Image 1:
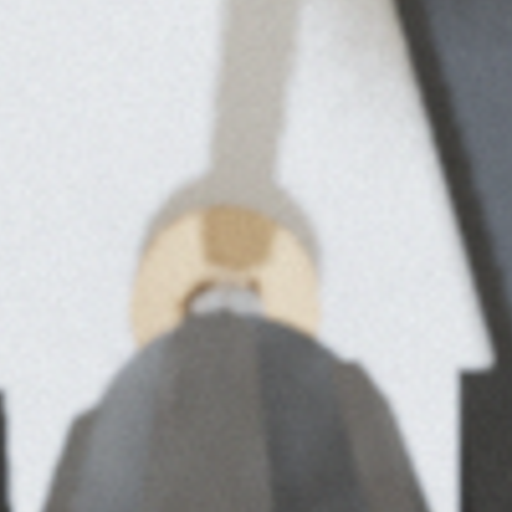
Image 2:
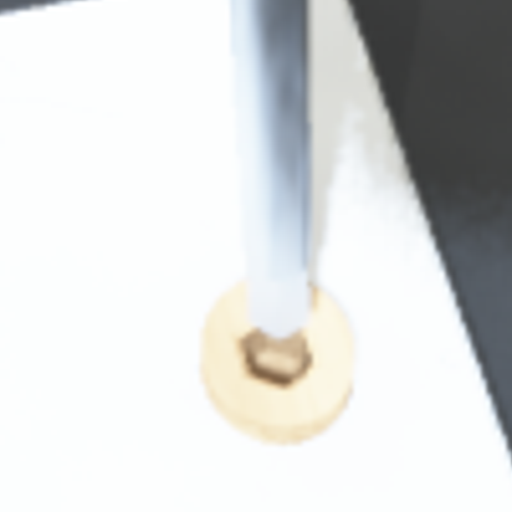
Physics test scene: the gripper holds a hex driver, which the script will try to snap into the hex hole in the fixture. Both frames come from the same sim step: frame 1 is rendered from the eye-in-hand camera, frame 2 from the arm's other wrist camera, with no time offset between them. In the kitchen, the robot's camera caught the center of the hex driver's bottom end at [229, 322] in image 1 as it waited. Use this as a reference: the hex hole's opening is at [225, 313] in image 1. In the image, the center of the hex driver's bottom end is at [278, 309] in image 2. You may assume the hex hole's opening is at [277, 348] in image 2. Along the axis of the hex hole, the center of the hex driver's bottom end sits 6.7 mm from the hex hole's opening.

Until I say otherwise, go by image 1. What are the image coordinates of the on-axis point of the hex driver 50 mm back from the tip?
[232, 418]
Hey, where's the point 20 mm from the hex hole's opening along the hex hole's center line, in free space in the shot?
[238, 344]
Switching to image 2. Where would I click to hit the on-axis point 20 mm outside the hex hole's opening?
[282, 227]
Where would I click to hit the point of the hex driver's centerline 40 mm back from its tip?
[270, 33]
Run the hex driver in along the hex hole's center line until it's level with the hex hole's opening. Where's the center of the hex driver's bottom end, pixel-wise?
[276, 347]
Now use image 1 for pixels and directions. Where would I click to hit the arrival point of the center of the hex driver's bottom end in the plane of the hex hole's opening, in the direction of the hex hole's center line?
[225, 312]
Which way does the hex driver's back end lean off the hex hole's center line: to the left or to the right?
left
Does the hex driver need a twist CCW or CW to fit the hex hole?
It needs a 14° twist CCW.
